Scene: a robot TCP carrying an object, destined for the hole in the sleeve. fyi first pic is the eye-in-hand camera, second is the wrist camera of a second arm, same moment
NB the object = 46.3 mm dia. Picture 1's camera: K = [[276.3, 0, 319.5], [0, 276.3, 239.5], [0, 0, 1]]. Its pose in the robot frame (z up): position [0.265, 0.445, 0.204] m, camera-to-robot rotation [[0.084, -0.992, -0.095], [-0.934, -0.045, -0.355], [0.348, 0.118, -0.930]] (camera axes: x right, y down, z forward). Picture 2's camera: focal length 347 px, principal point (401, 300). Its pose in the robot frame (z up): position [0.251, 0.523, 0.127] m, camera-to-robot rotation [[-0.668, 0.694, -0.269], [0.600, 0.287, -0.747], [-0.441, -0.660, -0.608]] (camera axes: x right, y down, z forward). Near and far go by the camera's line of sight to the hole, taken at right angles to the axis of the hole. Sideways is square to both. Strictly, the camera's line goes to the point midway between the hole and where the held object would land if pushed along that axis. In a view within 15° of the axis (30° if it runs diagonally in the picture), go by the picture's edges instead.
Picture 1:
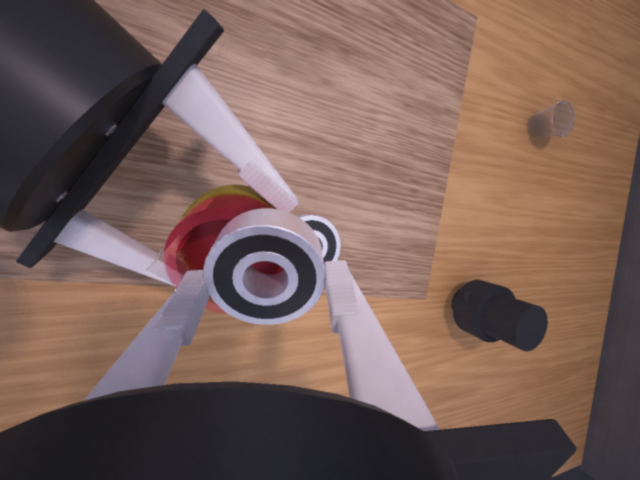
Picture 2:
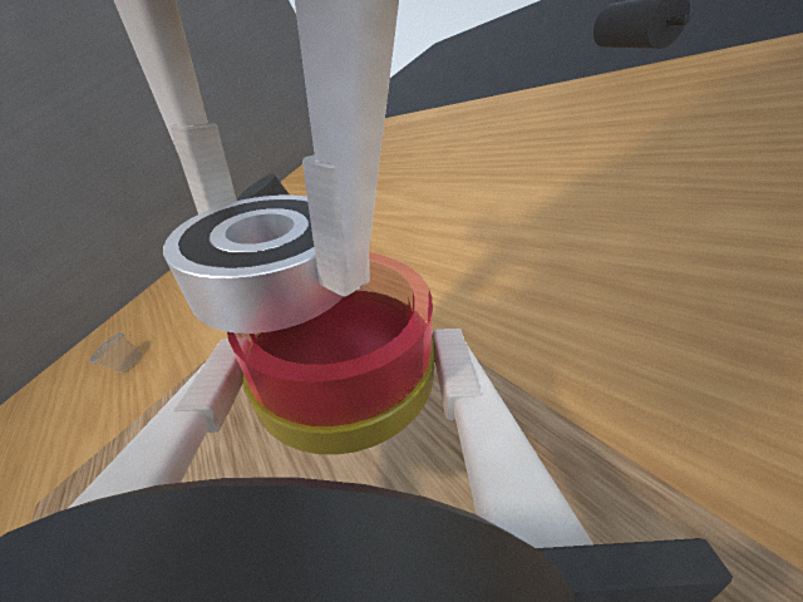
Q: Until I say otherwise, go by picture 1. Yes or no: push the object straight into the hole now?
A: No. Move the object 15.4 mm left and 11.6 mm farther from the camera. Then slide it straight in.
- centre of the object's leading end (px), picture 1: (269, 258)
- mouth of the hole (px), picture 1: (230, 266)
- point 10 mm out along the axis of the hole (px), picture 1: (225, 279)
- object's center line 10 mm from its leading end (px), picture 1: (267, 270)
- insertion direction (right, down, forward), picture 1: [-0.07, -0.46, 0.89]
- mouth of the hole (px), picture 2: (333, 301)
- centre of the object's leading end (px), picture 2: (275, 279)
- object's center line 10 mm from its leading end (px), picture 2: (266, 249)
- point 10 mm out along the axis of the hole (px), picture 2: (327, 272)
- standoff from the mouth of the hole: 2.9 mm
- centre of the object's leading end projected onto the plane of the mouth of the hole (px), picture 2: (277, 287)
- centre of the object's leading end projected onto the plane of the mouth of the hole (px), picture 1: (270, 254)
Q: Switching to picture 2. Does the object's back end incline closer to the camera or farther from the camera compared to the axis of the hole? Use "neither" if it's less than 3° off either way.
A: neither
